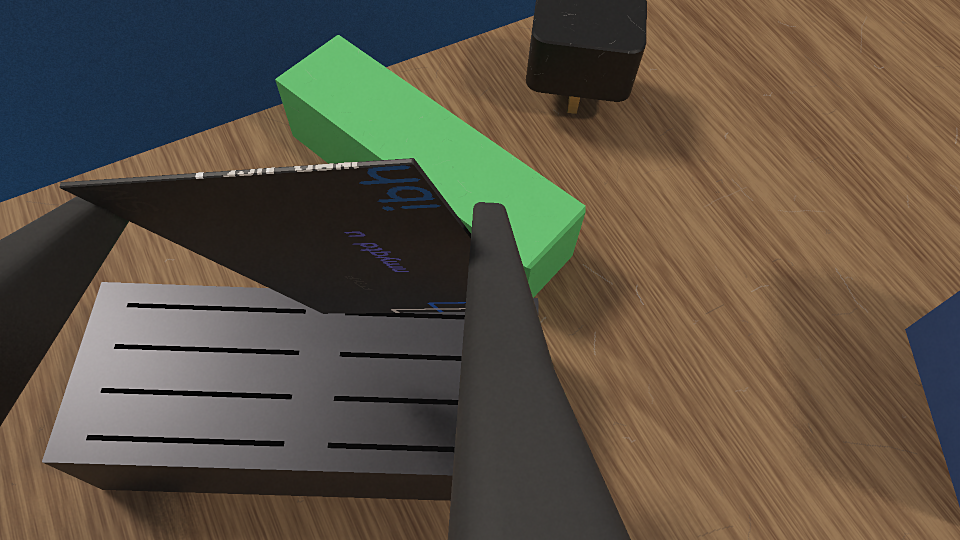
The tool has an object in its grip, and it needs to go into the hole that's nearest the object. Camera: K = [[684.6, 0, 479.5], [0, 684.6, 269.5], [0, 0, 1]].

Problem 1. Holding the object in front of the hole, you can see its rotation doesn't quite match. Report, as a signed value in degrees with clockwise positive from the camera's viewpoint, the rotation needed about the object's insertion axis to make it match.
-2 degrees
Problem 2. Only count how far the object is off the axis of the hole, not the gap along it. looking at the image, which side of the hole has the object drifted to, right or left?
left
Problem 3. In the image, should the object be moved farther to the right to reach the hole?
Yes
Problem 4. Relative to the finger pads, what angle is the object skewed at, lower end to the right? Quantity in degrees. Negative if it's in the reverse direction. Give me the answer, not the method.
+14
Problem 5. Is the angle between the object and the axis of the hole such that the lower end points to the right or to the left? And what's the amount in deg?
17° right
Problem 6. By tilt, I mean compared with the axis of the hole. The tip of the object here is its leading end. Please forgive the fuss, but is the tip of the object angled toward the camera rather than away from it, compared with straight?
No
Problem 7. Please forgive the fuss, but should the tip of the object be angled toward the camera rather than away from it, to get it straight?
Yes
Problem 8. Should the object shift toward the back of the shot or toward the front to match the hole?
Toward the back
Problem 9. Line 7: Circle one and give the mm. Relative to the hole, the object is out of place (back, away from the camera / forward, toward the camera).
Forward, toward the camera, 1.4 mm
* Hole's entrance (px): (431, 357)
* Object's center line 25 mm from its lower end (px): (385, 286)
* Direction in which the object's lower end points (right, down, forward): [0.23, 0.27, 0.93]
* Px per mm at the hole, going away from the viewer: 3.1
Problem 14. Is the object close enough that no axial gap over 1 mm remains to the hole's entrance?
No
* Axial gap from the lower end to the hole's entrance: 35.5 mm
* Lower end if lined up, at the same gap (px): (427, 305)
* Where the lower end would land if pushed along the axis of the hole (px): (426, 362)
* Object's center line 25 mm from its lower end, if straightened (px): (416, 261)
